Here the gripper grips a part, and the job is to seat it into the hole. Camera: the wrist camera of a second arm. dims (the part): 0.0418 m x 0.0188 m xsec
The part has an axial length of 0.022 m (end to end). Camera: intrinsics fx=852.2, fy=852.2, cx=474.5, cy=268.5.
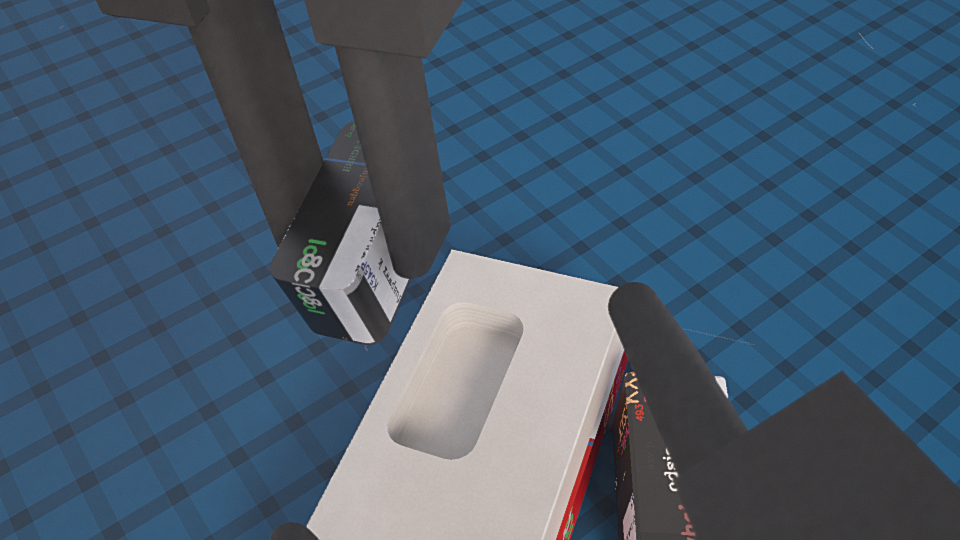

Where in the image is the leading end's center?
(378, 259)
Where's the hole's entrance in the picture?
(457, 375)
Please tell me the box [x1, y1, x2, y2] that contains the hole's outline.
[378, 297, 529, 465]
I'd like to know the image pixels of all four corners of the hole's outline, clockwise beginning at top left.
(450, 297), (529, 317), (466, 465), (378, 438)
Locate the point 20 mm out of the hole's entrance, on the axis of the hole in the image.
(448, 329)
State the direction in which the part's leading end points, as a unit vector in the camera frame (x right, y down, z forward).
[0.20, 0.55, 0.81]
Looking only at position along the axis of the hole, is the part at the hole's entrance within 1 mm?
No
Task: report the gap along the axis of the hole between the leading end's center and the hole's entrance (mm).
45.2
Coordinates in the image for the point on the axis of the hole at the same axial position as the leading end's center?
(434, 261)
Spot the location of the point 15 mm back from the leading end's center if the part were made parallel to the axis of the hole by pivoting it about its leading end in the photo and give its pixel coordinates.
(365, 211)
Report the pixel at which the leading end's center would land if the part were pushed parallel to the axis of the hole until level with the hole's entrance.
(410, 372)
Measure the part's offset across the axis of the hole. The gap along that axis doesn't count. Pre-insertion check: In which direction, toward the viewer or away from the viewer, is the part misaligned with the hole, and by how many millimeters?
Away from the viewer, 4.6 mm
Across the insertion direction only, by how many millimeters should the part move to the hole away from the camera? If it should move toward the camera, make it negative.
-4.6 mm
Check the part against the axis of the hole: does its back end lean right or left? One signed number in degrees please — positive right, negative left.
-7
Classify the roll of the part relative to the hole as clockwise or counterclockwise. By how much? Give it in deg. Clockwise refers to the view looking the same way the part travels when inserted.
1° counterclockwise
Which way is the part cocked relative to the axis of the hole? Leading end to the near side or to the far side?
Far side
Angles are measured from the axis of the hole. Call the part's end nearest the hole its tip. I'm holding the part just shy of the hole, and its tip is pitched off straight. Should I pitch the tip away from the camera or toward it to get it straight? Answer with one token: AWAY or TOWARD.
TOWARD
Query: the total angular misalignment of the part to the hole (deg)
9
